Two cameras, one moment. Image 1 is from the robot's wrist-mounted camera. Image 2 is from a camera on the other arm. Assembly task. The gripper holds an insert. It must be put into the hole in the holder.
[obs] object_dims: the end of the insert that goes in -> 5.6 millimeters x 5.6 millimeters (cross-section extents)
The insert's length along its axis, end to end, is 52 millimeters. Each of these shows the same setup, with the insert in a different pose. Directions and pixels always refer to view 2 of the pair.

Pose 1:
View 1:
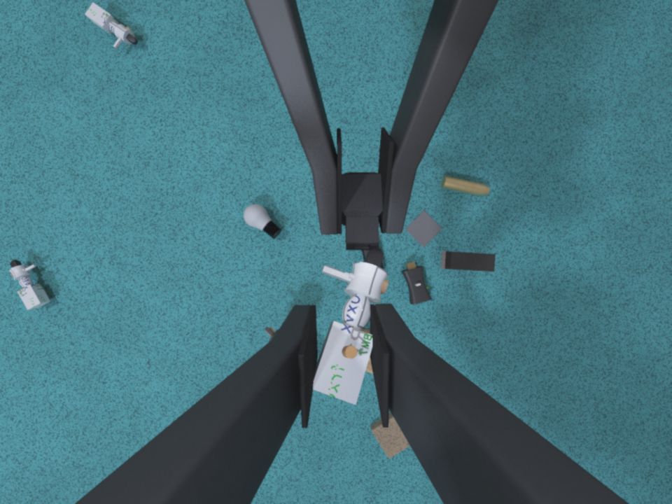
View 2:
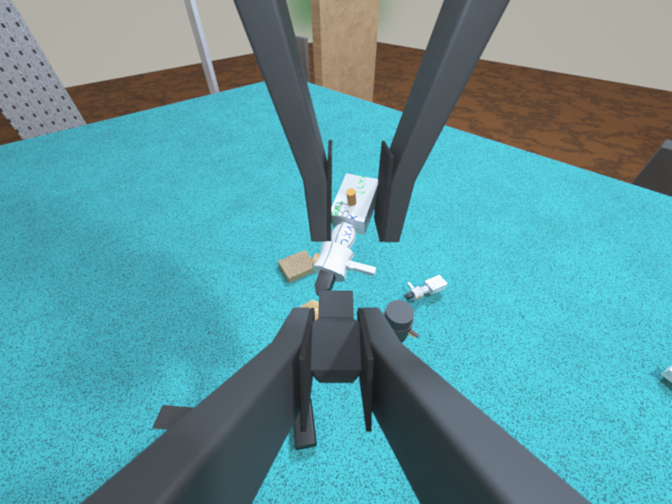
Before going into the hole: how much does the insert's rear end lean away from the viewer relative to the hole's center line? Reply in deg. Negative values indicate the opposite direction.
-8.2
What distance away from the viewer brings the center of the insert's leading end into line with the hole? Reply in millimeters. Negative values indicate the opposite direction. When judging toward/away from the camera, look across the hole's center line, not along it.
-1
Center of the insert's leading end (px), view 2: (320, 295)

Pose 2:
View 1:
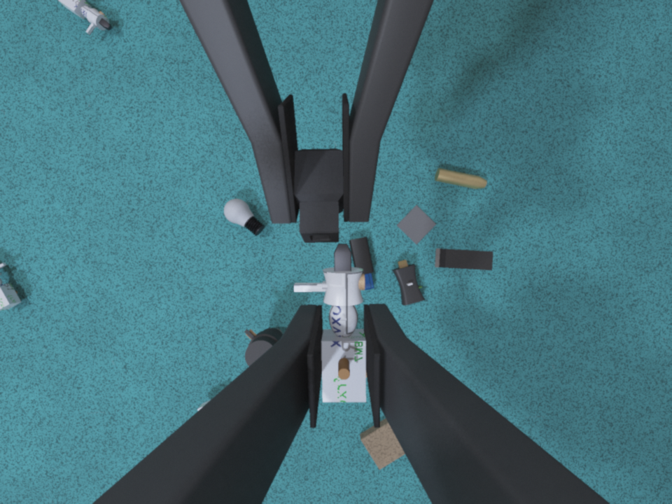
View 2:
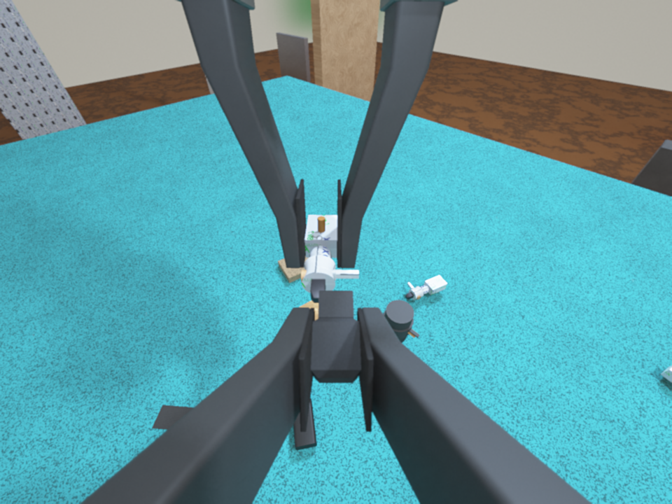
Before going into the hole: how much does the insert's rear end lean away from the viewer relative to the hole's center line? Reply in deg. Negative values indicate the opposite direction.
19.4
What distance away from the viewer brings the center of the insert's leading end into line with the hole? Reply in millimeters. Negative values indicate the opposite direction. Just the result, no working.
-5
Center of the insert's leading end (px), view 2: (317, 300)

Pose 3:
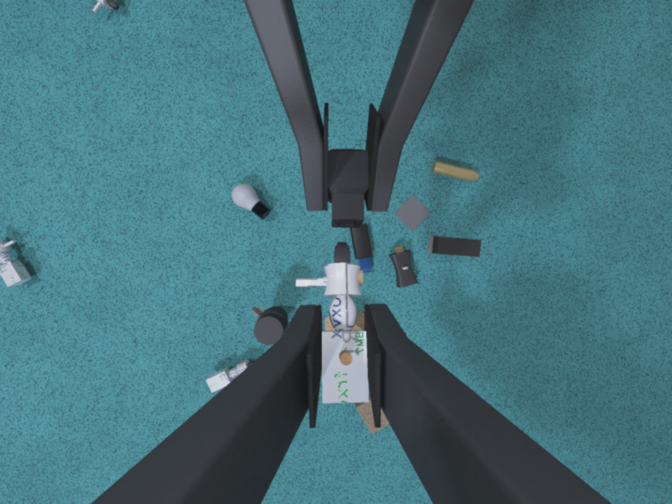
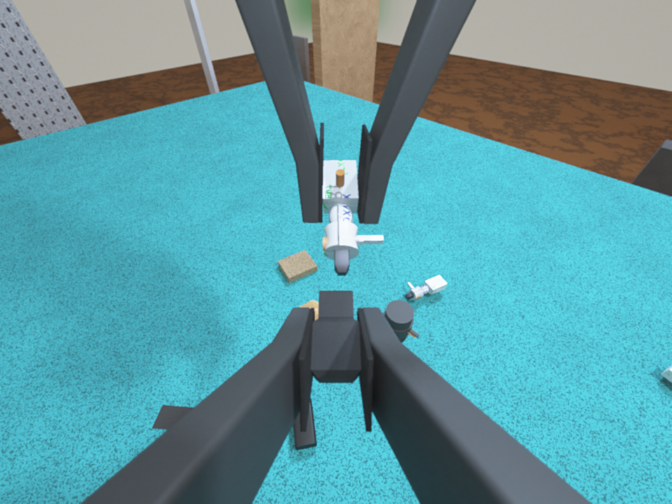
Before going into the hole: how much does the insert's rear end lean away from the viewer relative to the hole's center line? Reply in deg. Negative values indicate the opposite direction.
-2.8
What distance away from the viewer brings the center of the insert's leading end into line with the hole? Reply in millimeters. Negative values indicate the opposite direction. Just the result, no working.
2
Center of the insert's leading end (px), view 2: (342, 274)

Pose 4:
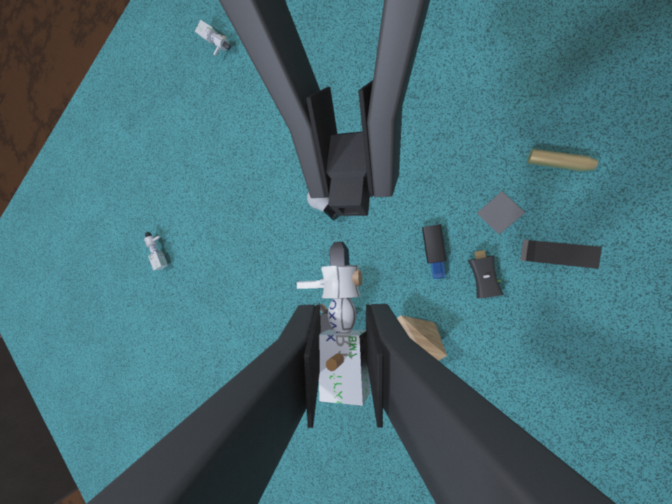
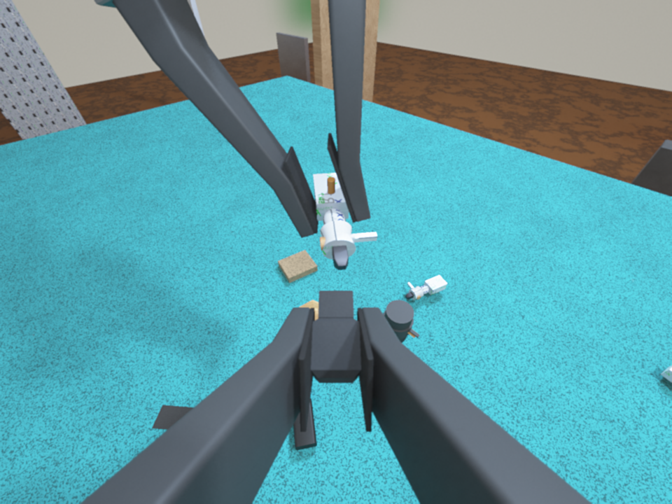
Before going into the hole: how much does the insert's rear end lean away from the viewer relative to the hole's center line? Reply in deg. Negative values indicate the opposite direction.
7.2
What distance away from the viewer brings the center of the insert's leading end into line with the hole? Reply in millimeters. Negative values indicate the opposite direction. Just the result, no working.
0
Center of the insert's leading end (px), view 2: (342, 267)

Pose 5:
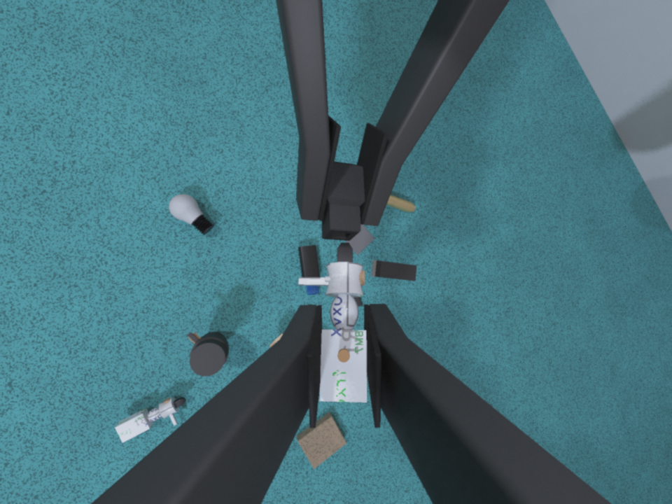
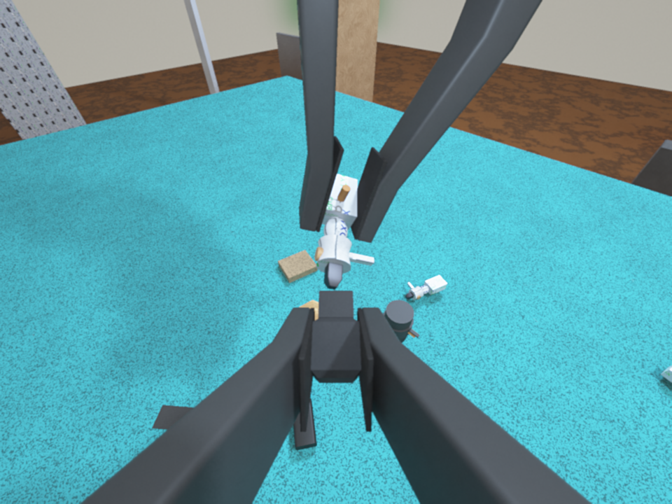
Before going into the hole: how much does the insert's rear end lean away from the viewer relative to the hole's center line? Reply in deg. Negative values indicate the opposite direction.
-0.2
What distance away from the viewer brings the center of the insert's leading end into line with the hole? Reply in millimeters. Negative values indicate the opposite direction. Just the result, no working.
1
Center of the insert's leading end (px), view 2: (332, 287)
